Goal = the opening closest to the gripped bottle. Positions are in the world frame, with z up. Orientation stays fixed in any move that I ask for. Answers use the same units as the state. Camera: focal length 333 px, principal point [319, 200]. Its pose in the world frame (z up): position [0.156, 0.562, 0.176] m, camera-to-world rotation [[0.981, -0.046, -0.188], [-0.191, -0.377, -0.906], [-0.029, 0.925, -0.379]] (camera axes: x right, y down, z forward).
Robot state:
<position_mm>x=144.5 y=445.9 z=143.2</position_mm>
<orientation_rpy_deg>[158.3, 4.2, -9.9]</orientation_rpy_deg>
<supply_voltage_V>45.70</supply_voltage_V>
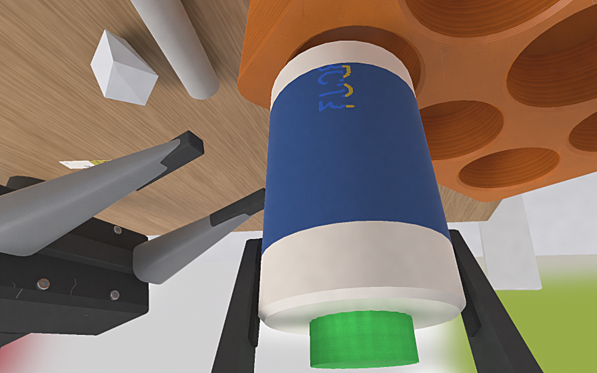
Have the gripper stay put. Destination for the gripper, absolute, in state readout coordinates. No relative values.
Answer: x=144.5 y=445.9 z=143.2

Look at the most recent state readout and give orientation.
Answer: [158.3, 4.2, -9.9]
